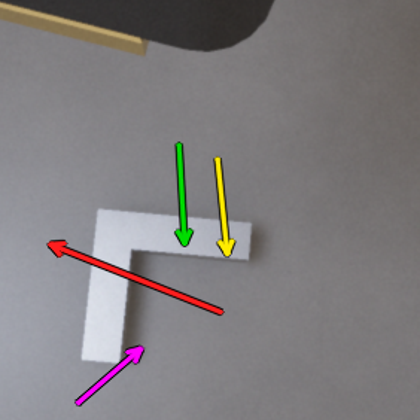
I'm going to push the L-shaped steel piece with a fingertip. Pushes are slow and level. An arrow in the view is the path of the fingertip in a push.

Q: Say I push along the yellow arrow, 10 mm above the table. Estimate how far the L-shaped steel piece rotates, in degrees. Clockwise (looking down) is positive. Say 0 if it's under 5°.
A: 22
